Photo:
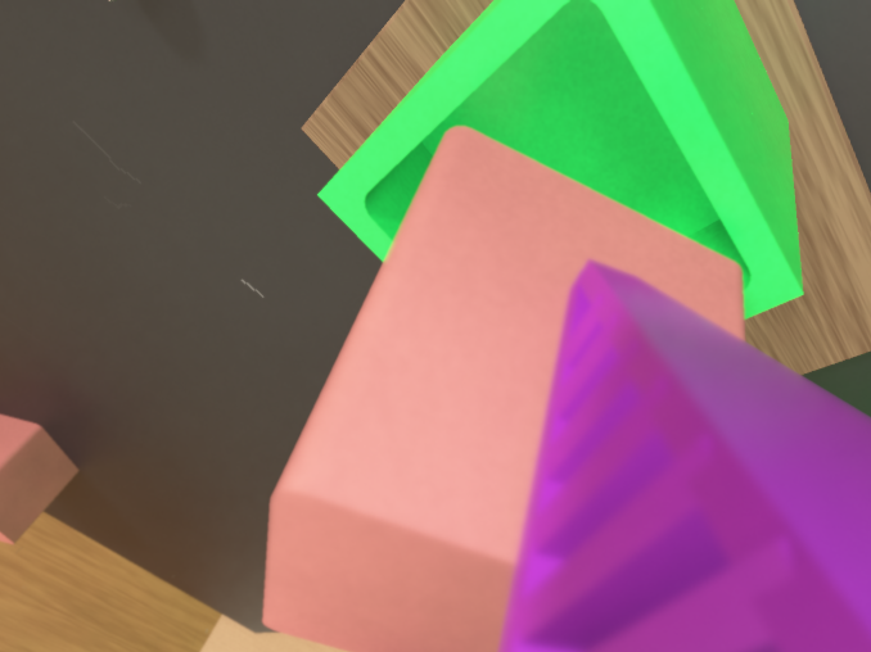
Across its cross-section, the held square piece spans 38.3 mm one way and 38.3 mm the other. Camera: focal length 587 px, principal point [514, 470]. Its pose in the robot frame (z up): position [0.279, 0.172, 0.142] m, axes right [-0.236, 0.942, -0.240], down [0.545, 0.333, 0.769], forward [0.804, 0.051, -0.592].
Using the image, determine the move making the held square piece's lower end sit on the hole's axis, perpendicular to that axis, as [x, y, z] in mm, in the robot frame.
[-7.4, -1.9, 0.0]
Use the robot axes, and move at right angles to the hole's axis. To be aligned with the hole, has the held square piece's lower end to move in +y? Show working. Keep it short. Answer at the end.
Move right ≈ -1.9 mm, along [0.01, 1.00, 0.00]
Move away from the camera ≈ -7.4 mm, along [1.00, -0.01, 0.00]
y: -1.9 × 1.0 + -7.4 × -0.01 = -1.8 mm
Final answer: no
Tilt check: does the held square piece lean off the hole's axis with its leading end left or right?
left
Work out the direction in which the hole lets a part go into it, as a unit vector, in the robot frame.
[0.00, 0.00, -1.00]
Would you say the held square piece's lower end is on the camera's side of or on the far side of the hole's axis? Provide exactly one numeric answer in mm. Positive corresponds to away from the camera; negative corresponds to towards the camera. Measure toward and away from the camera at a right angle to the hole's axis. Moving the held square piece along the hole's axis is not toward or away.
7.4
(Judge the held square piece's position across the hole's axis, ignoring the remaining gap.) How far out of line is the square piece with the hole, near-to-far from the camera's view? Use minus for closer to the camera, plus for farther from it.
+7.4 mm
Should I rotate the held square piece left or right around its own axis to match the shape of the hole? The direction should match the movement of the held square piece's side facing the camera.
right
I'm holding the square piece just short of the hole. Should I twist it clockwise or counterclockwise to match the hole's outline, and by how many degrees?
Clockwise, 27 degrees.
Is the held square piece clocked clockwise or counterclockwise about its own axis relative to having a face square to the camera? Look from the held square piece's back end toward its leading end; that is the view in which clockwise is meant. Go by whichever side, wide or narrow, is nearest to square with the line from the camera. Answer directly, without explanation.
clockwise
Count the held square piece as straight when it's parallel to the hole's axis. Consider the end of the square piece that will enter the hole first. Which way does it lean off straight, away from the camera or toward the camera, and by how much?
Toward the camera, 3°
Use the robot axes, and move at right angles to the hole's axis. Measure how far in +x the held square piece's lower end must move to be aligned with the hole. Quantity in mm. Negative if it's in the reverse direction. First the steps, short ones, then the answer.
Move right ≈ -1.9 mm, along [0.01, 1.00, 0.00]
Move away from the camera ≈ -7.4 mm, along [1.00, -0.01, 0.00]
x: -1.9 × 0.01 + -7.4 × 1.0 = -7.4 mm
Final answer: -7.4
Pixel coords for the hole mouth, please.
[551, 242]
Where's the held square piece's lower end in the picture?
[540, 314]
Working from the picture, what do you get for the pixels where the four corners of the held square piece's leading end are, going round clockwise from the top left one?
[448, 117], [752, 270], [596, 433], [381, 346]
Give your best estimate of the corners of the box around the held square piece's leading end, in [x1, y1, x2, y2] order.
[381, 117, 752, 433]
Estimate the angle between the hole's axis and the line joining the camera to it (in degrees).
33
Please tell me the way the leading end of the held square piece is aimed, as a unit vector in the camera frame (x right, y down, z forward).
[0.18, -0.82, 0.54]
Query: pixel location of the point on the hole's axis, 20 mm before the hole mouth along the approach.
[515, 338]
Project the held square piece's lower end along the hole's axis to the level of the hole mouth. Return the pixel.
[548, 291]
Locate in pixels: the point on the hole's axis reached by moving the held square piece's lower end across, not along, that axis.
[543, 264]
